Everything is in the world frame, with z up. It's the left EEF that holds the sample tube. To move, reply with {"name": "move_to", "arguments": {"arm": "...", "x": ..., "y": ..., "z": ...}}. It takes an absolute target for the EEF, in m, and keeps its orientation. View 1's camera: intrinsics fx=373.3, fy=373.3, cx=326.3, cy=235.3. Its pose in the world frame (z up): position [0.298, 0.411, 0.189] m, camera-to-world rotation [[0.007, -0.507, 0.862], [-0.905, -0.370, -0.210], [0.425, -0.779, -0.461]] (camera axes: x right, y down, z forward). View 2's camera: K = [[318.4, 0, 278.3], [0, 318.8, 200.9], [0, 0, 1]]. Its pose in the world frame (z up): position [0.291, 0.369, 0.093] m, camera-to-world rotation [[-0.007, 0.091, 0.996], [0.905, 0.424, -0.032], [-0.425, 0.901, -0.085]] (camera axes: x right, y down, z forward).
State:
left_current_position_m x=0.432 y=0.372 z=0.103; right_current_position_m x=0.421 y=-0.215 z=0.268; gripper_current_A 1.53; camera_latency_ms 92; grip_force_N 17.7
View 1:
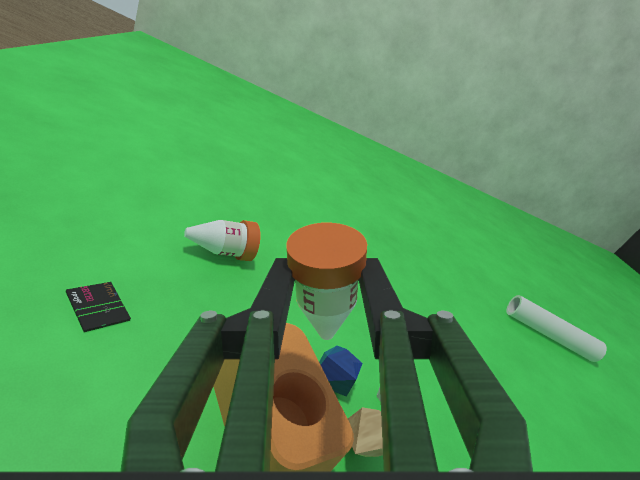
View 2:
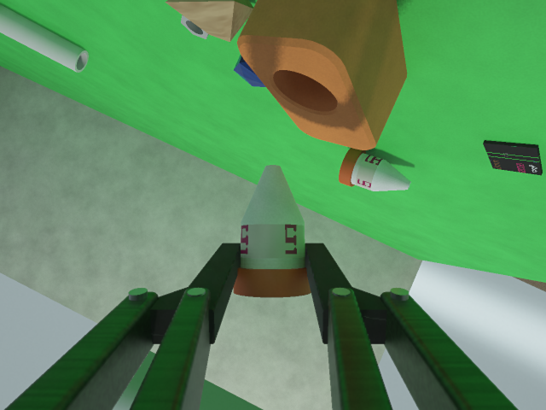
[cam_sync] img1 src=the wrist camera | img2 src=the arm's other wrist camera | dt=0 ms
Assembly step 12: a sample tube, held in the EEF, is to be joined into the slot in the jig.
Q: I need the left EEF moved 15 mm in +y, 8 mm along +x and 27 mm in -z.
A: {"name": "move_to", "arguments": {"arm": "left", "x": 0.440, "y": 0.387, "z": 0.076}}
